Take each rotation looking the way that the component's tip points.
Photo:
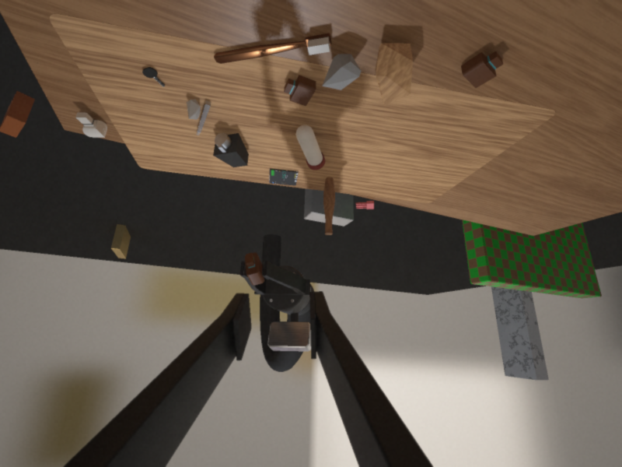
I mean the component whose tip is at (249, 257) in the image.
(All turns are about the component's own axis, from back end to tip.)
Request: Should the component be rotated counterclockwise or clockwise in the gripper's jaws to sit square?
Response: Counterclockwise
